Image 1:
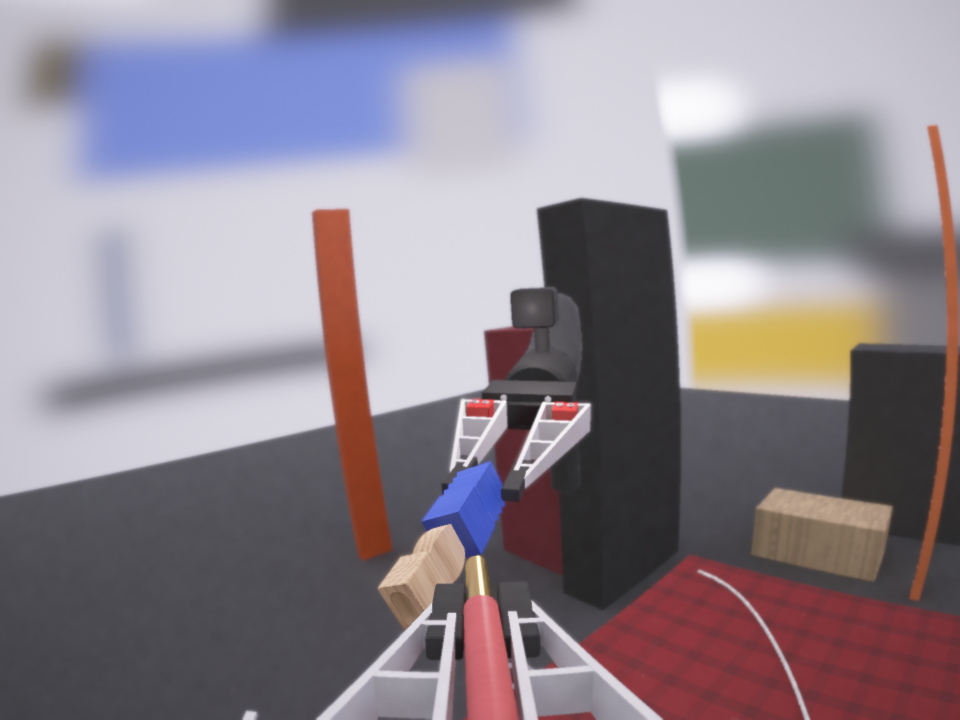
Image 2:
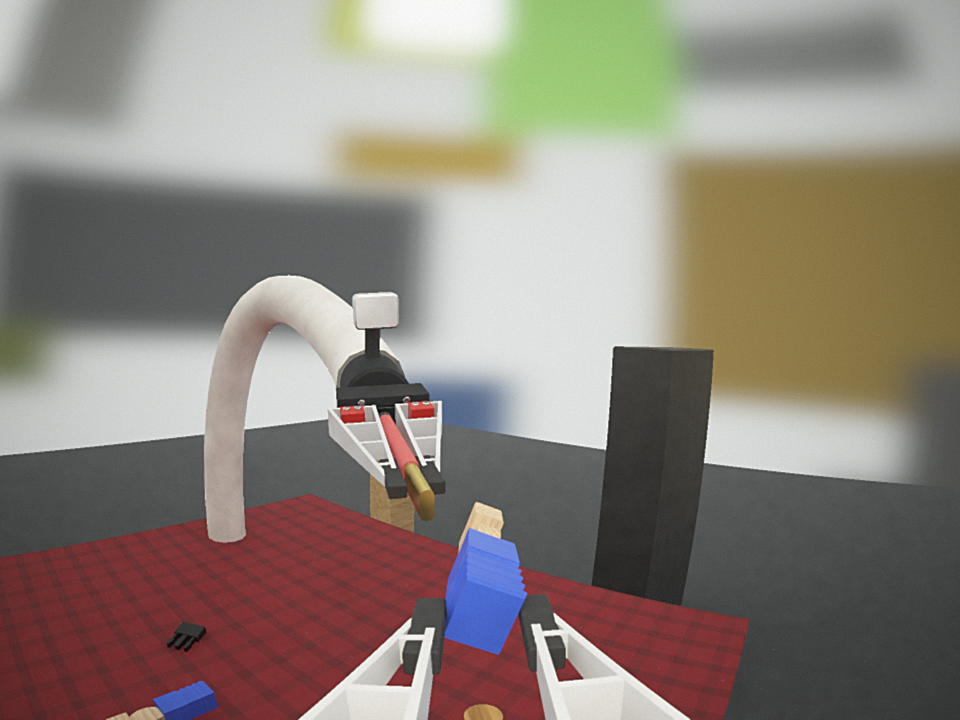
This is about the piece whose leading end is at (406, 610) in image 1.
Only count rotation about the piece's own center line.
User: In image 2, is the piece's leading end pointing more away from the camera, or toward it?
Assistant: Away
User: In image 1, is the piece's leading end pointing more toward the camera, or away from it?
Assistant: Toward
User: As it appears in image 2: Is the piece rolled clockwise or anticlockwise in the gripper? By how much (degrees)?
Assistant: Clockwise, 23°
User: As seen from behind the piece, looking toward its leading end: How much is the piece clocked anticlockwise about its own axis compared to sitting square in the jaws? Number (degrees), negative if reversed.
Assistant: -23
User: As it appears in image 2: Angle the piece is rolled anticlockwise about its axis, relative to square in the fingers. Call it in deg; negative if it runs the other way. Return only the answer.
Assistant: -23
